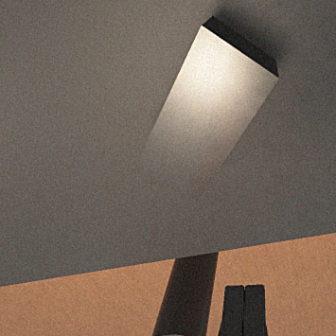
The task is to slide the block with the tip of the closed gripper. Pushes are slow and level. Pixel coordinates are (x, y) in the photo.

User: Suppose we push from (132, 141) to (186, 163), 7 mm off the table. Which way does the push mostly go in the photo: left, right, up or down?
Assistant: right

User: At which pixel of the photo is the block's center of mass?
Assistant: (204, 115)

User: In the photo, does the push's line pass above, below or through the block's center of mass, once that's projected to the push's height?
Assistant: Below it

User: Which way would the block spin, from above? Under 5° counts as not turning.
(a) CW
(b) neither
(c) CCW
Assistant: c
